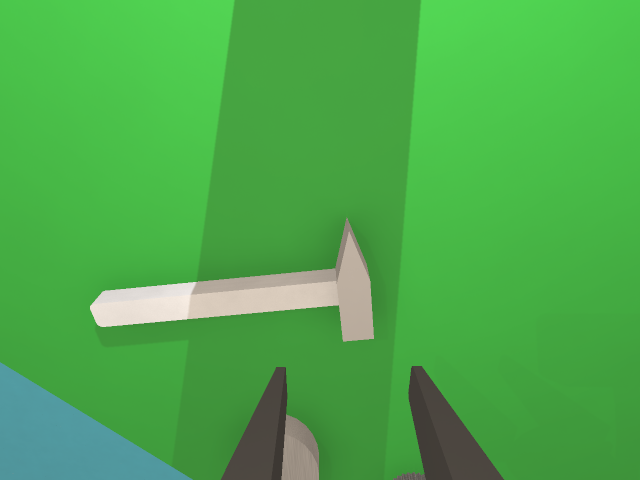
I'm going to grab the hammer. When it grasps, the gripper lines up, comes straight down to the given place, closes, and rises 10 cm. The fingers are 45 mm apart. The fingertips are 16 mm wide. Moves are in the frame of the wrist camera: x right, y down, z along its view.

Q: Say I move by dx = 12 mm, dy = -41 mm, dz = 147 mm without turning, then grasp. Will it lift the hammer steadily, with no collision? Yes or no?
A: Yes
